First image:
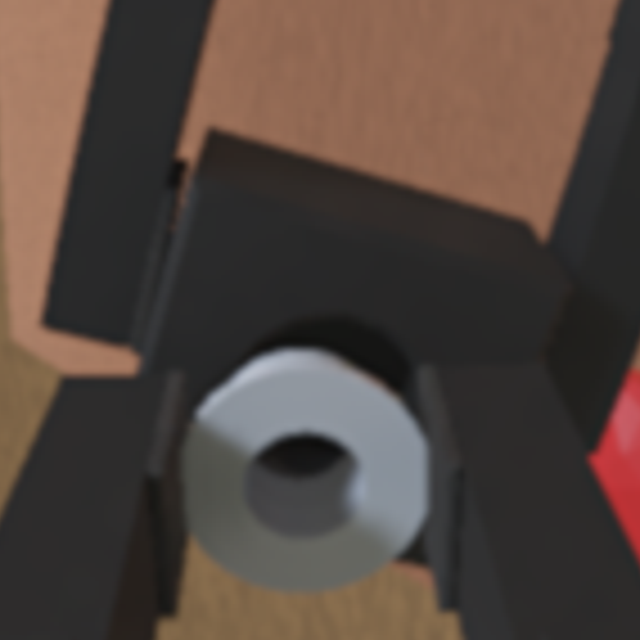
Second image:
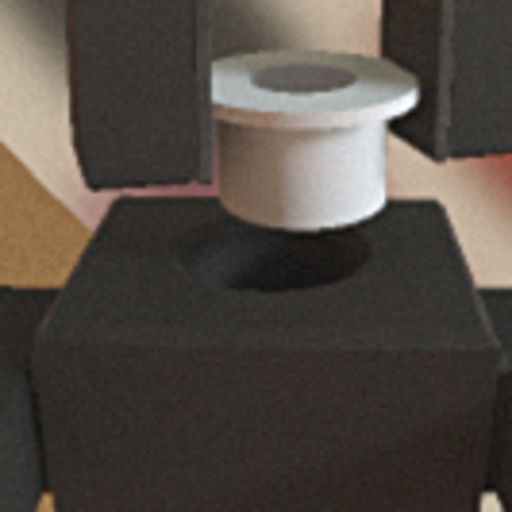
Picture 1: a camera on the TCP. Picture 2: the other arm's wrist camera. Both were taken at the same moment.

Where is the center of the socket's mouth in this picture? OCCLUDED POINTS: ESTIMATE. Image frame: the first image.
(330, 406)
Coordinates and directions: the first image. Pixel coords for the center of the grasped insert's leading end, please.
(299, 430)
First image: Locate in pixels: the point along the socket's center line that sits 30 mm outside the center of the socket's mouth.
(339, 518)
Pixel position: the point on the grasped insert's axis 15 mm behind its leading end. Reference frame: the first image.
(303, 480)
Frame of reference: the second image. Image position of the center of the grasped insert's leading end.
(302, 194)
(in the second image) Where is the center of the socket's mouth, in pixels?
(270, 249)
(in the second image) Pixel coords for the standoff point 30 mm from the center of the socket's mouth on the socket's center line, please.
(270, 37)
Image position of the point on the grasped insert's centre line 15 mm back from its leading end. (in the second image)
(302, 90)
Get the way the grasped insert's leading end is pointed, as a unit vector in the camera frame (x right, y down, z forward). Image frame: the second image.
[0.01, 0.95, 0.30]
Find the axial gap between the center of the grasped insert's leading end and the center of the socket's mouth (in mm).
7.8 mm
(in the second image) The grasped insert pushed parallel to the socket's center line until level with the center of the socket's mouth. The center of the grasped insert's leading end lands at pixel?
(301, 246)
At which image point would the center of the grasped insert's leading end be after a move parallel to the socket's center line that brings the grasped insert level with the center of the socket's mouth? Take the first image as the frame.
(299, 404)
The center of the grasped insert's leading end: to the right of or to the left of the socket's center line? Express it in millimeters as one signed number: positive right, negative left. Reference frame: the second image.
4.4
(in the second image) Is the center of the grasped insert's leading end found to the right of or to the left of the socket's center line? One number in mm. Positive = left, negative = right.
-4.4
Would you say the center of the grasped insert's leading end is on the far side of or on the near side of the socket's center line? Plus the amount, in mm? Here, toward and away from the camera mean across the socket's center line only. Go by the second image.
far side, 1.0 mm
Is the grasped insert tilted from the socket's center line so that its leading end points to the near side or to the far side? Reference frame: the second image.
far side
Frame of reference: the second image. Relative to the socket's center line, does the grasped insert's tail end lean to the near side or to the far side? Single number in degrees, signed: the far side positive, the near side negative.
-3.4
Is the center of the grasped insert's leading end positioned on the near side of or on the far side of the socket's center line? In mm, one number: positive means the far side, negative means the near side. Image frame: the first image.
-0.5
